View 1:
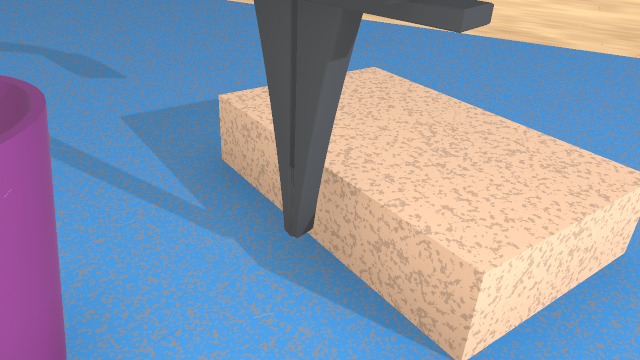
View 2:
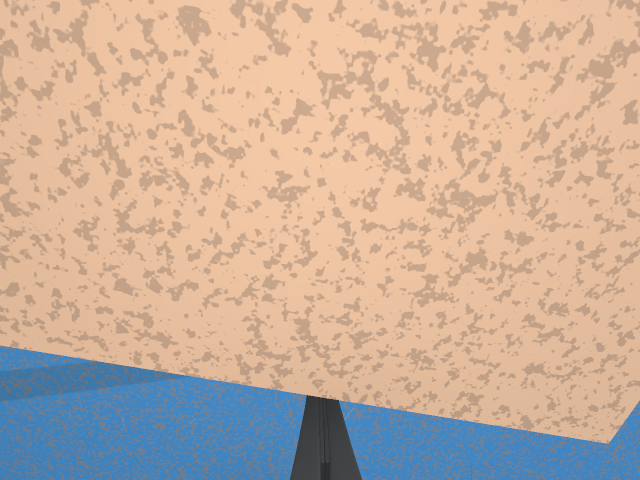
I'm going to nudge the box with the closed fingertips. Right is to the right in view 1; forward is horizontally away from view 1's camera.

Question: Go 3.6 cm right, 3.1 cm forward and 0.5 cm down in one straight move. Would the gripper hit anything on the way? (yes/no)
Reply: yes
